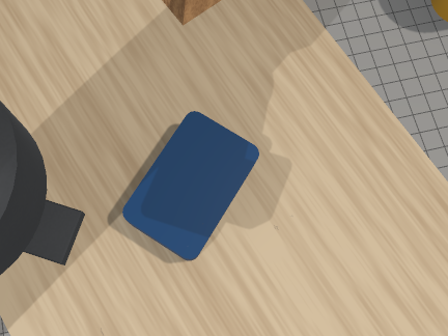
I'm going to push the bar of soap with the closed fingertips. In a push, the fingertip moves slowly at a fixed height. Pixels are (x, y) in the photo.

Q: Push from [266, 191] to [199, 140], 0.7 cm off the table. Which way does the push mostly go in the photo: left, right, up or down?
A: left

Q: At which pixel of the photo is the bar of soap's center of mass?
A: [192, 186]

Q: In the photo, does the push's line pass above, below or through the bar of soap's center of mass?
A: Above it

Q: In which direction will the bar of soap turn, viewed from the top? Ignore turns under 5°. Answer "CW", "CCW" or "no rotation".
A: CCW
